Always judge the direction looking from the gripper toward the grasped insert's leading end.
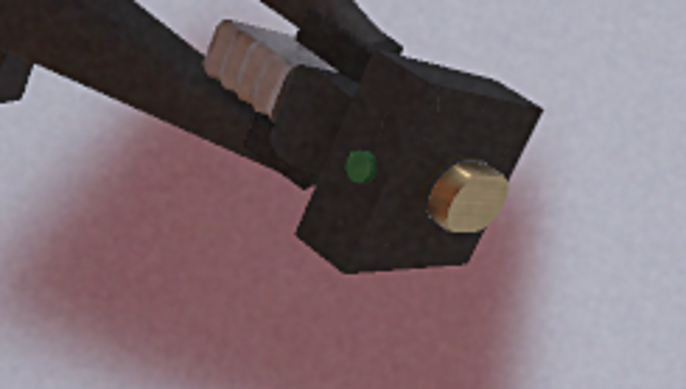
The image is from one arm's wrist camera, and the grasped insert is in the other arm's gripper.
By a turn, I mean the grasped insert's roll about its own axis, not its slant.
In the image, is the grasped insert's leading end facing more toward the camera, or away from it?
Toward
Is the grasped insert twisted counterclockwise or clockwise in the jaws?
Counterclockwise
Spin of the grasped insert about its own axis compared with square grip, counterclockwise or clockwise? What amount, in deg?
5° counterclockwise
